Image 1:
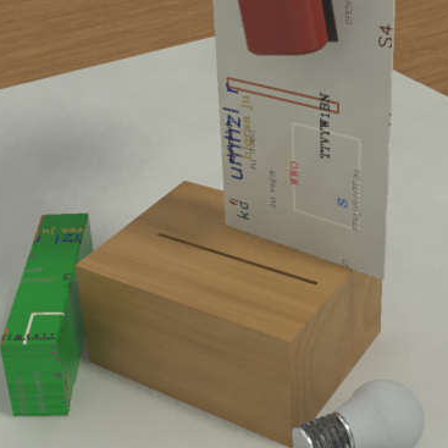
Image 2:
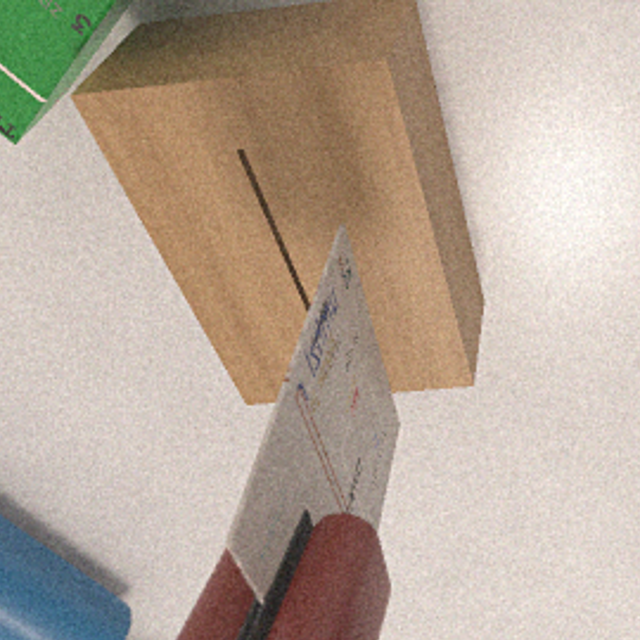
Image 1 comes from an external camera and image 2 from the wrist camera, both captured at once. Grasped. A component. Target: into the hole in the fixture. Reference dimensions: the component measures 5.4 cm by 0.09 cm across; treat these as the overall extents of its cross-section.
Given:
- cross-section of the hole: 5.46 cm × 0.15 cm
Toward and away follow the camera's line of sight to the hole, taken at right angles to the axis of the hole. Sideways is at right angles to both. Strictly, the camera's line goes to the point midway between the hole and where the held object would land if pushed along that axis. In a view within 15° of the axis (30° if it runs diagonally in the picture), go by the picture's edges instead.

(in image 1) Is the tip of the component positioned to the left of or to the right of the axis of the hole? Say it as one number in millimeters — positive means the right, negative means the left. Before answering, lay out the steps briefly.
Tip at (300, 250), hole at (233, 257)
Gap along the axis ≈ 0.1 mm
Pushed straight in, it lands at (300, 250)
Its miss has a component of 67.4 px to the right
Scale that way ≈ 3.42 px/mm
Offset = 67.4 / 3.42 = 19.7 mm
=> 19.7
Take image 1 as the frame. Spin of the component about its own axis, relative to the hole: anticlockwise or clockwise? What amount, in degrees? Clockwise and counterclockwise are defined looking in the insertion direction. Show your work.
Across its tip, its midline runs from (230, 225) to (379, 278)
Matched to the hole, that would run from (226, 228) to (382, 274)
So it's rolled about 4° clockwise
=> 4 deg clockwise
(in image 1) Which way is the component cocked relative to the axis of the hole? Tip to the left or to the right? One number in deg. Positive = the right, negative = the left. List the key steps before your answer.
Tip at (300, 250)
50 mm back along its center line: (298, 95)
If it were straight, that would be at (298, 95)
The difference has a component of 0.0 px to the right
At about 3.74 px/mm, that's 0.0 / 3.74 = 0.0 mm
Its tail end leans asin(0.0 / 50) = 0° that way
=> 0
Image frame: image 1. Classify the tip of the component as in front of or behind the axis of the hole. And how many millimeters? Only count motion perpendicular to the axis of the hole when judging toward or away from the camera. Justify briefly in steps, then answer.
Image 1: tip at (300, 250), hole at (233, 257)
Image 2: tip at (373, 334), hole at (296, 279)
Let g be the gap along the axis, d the offset away from image 1's camera, and s the offset to the right in image 1
s ≈ 19.7 mm
In image 1 it looks 1.2 mm out along the axis: 0.83 g + 0.55 d - 0.02 s = 1.2
In image 2 it looks 3.6 mm out along the axis: 0.59 g - 0.75 d + 0.28 s = 3.6
Solving: g = 0.1 mm, d = 2.7 mm
=> 2.7 mm behind
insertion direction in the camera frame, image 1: [0.09, 0.88, 0.46]
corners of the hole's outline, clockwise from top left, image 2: (238, 154), (245, 154), (341, 376), (335, 376)
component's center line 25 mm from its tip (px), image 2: (355, 405)
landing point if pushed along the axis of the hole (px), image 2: (374, 334)
